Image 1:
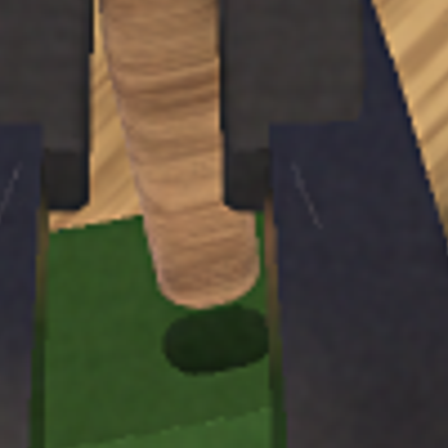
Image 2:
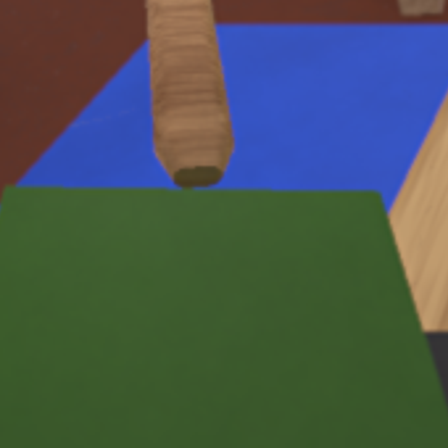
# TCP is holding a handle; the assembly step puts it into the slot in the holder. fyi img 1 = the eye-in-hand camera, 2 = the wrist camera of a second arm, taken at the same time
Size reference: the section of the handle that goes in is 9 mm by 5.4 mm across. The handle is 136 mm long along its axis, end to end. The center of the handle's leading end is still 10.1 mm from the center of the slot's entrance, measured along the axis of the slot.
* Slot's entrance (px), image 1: [218, 339]
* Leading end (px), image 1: [211, 289]
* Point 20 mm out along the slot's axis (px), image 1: [217, 228]
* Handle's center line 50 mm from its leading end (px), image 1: [166, 23]
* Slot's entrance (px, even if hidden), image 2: [204, 258]
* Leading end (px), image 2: [197, 177]
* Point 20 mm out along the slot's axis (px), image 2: [202, 116]
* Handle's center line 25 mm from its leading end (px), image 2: [180, 21]
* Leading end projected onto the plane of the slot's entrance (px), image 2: [198, 257]
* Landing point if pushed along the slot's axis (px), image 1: [212, 342]
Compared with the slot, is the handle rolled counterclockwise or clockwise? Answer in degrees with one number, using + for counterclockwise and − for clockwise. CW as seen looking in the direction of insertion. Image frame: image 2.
-1
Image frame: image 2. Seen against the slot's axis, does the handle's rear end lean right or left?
Left
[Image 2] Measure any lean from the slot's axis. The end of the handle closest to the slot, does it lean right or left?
It leans right.
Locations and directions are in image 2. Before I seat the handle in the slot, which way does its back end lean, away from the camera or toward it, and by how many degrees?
Toward the camera, by 8 degrees.
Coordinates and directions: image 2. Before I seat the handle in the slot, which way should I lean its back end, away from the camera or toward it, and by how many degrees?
Away from the camera, by 8 degrees.
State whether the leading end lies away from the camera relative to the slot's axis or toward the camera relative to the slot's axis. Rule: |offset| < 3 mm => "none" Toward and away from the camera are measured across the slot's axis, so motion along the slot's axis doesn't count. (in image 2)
none
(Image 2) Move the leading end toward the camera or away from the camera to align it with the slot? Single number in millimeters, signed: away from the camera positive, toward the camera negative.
0.2
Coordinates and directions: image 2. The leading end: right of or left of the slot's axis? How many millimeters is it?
Left, 0.6 mm
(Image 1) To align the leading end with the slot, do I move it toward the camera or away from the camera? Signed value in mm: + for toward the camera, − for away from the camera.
-0.3
